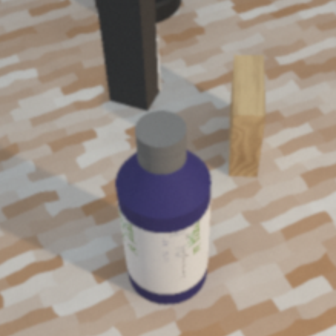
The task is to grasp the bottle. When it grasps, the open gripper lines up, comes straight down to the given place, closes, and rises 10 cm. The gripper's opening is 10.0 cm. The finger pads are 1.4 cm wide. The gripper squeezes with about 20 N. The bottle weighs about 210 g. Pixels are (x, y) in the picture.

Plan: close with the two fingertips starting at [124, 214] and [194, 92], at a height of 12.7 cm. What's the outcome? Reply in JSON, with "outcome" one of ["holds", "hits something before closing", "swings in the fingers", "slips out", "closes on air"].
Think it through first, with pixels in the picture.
Way in: clear.
The fingers overlap it by 1.4 cm from their tips.
Width at the pads: 2.7 cm
Once gripped, the pads press on it head-on.
Weight: about 210 g
Center of mass: [165, 221], 0.1 cm horizontally from the middle of where it's gripped
The pads can hold that.
Answer: {"outcome": "holds"}
